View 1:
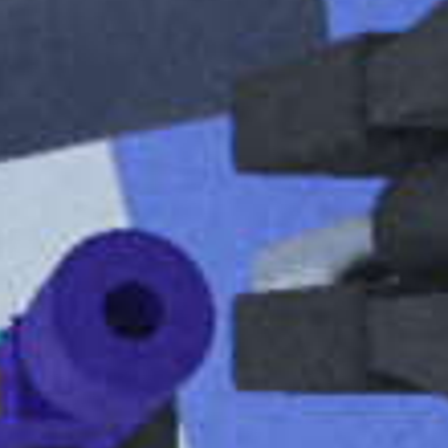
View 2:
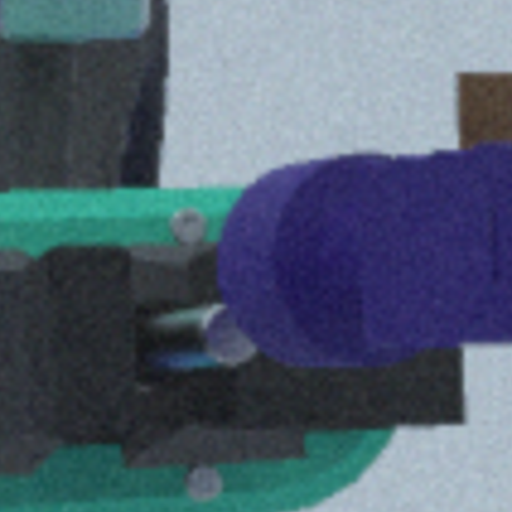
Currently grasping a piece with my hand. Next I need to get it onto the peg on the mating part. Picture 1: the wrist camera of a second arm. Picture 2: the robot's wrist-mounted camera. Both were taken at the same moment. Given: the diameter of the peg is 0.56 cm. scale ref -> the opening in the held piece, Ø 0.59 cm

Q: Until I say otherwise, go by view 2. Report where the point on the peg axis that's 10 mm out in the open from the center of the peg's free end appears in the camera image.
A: (258, 329)

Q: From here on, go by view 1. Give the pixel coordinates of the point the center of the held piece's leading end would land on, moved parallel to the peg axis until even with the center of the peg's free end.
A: (228, 278)

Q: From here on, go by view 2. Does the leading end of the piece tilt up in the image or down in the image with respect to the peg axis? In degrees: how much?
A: 1 degree up

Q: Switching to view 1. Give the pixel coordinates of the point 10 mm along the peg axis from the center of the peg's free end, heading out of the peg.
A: (240, 288)

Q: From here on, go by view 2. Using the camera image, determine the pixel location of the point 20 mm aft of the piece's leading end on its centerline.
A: (424, 254)

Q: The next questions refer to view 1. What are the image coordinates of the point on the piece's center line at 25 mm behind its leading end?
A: (69, 377)

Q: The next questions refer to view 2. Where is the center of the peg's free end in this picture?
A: (231, 333)

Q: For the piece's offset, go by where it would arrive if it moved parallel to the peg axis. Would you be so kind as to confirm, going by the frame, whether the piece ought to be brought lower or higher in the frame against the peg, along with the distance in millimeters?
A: Lower, 5 mm

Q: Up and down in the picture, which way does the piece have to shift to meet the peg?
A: Down

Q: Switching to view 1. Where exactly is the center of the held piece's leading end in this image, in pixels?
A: (132, 310)

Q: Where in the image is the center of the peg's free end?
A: (280, 275)

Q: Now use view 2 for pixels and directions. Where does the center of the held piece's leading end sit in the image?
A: (309, 265)

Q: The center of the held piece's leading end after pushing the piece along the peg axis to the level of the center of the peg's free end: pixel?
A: (232, 282)
